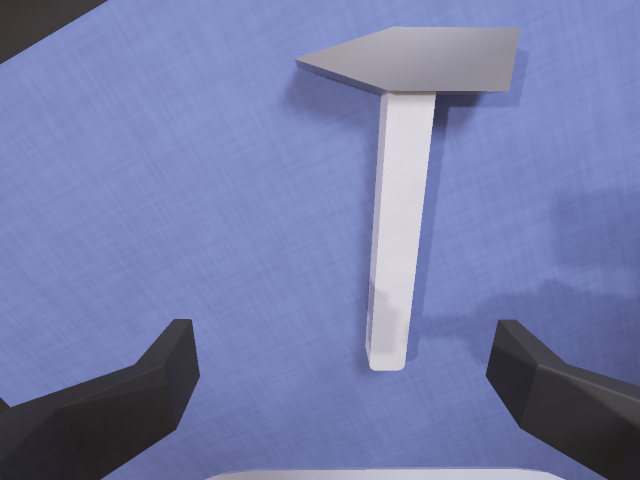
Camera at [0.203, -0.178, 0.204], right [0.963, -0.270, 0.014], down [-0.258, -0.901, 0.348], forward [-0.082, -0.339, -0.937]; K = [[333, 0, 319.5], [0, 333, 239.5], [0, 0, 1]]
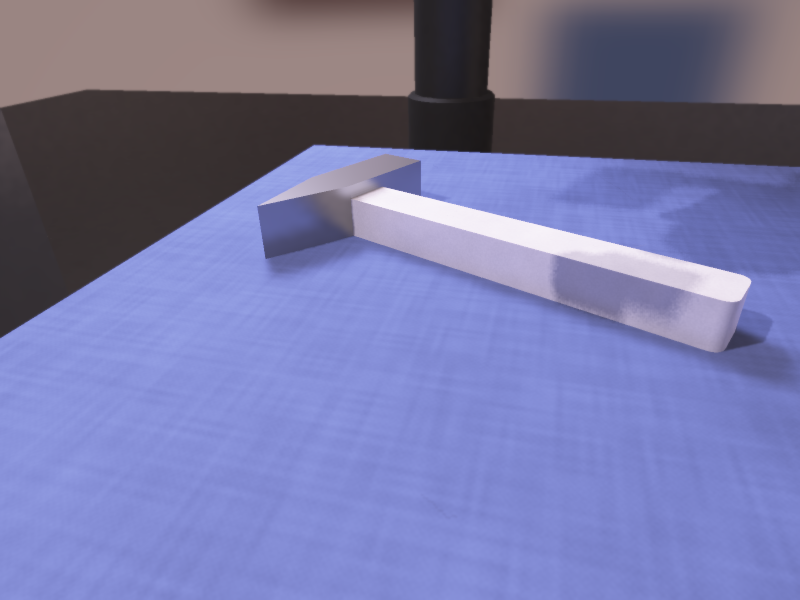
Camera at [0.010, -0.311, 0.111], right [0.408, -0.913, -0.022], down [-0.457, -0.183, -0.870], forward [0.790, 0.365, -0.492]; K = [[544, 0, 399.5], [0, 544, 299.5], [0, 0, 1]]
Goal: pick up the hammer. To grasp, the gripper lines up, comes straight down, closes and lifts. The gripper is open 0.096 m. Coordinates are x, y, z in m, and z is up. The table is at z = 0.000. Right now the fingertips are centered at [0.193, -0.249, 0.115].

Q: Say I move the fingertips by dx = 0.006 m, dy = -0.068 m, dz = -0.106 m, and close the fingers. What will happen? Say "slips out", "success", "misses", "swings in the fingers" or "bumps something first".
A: swings in the fingers
